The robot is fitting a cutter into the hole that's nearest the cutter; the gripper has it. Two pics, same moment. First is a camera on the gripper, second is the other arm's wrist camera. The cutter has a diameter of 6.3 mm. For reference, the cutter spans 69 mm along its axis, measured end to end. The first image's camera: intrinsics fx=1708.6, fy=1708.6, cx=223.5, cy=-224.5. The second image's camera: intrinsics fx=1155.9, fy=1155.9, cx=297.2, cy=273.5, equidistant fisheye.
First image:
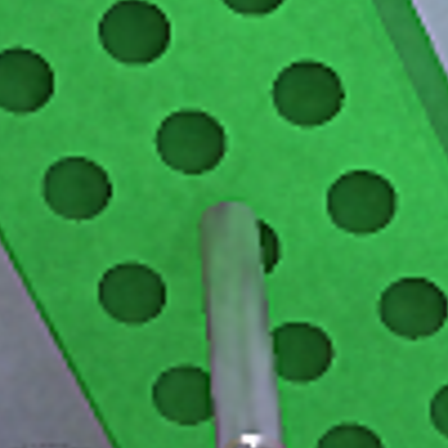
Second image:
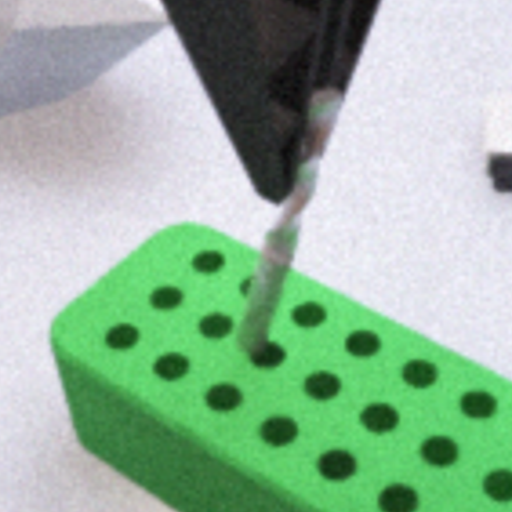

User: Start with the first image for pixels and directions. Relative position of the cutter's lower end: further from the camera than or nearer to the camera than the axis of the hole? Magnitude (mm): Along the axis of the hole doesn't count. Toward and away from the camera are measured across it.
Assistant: 3.5 mm nearer

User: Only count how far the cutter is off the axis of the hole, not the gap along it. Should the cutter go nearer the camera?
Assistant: No

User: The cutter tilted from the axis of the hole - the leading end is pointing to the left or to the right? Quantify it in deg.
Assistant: 9 degrees left

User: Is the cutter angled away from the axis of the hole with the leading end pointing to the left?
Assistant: yes

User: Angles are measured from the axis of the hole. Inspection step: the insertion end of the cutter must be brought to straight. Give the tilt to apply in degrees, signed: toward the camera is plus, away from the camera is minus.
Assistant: -13°

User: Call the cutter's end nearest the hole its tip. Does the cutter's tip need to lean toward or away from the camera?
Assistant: It needs to lean away from the camera.

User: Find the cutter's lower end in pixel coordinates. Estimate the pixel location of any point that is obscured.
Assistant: (227, 220)

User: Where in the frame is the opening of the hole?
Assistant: (245, 248)

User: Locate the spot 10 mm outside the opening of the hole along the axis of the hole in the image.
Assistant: (240, 299)

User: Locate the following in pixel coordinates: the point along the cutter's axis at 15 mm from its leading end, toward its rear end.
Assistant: (238, 328)

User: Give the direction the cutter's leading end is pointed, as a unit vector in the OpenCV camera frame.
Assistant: [-0.07, -0.47, 0.88]

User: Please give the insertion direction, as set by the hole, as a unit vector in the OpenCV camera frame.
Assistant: [0.06, -0.24, 0.97]

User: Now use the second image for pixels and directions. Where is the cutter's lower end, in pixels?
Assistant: (250, 343)

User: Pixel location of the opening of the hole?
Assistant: (267, 355)

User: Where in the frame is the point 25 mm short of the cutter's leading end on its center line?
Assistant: (272, 268)

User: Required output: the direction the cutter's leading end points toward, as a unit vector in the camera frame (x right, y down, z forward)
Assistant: [-0.19, 0.58, 0.79]

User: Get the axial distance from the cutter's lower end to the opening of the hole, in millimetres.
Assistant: 0.8

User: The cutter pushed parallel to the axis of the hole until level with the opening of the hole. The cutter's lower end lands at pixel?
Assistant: (250, 346)

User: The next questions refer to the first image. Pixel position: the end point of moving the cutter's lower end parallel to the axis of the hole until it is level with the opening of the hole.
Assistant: (228, 216)

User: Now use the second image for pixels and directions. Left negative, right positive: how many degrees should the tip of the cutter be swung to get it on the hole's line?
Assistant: 12°
